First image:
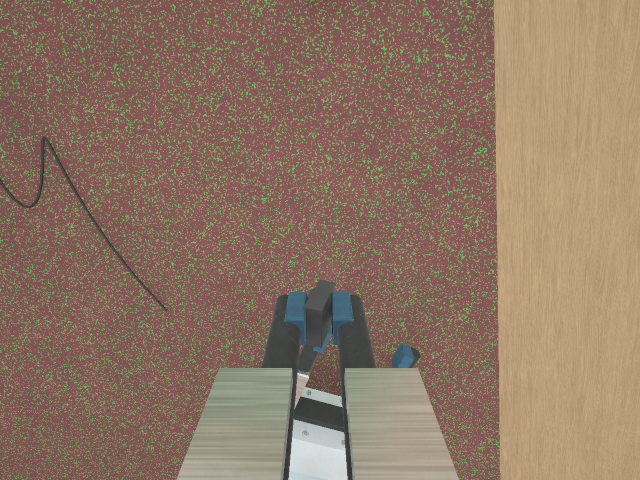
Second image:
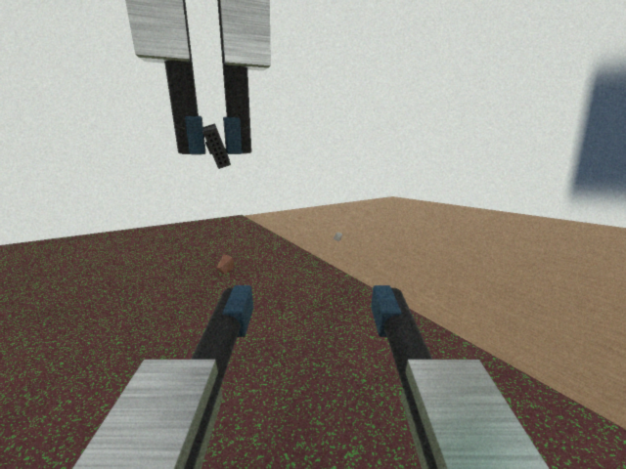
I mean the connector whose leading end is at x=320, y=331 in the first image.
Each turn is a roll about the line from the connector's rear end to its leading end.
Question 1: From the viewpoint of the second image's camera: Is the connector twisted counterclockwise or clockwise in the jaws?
Counterclockwise
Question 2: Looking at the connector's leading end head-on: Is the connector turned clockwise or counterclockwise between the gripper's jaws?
Counterclockwise
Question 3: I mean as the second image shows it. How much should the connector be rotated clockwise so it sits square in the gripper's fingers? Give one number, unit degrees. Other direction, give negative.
18
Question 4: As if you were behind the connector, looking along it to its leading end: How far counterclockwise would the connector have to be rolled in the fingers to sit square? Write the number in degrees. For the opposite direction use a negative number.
18
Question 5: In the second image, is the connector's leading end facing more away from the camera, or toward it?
Toward
